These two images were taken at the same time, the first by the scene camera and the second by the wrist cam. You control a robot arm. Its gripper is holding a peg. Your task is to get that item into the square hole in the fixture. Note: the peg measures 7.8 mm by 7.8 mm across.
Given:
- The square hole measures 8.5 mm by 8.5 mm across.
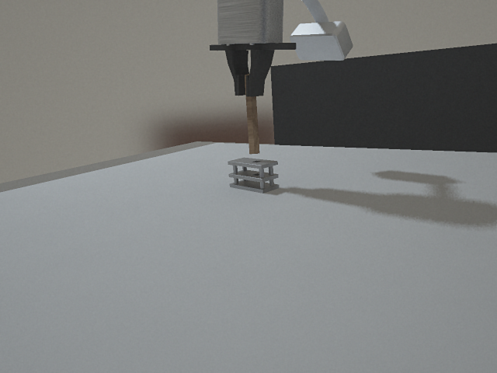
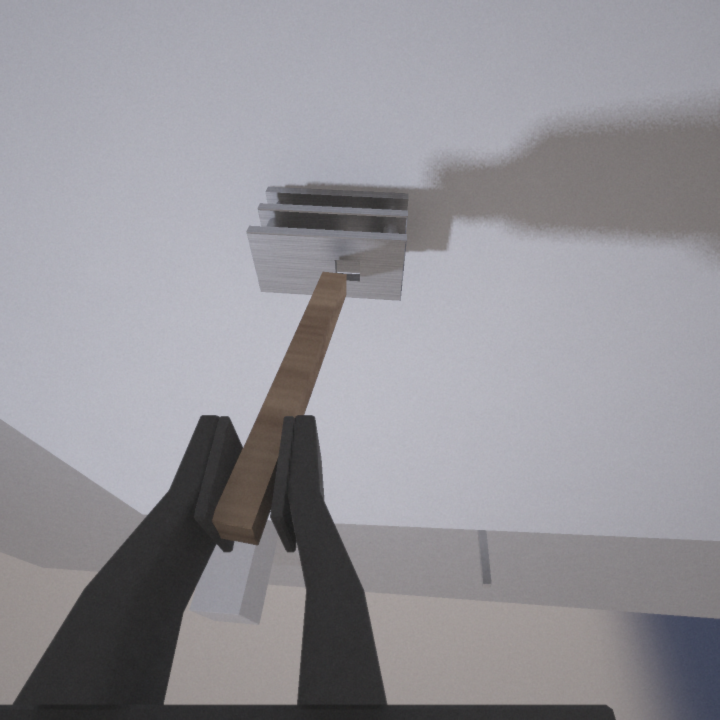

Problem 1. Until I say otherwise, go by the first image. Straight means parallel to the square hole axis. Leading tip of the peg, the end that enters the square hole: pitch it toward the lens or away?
Away
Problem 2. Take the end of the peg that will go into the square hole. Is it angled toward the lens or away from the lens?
Toward the lens
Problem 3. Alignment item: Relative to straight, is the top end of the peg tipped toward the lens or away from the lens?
The top end is tipped 7° away from the lens.
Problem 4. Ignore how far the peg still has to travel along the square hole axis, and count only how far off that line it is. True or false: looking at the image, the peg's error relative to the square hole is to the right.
False
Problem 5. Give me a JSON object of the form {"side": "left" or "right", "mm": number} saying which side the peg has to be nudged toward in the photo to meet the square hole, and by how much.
{"side": "right", "mm": 1.4}
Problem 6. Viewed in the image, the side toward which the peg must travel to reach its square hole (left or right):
Right
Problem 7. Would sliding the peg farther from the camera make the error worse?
Yes
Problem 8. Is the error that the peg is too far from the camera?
Yes
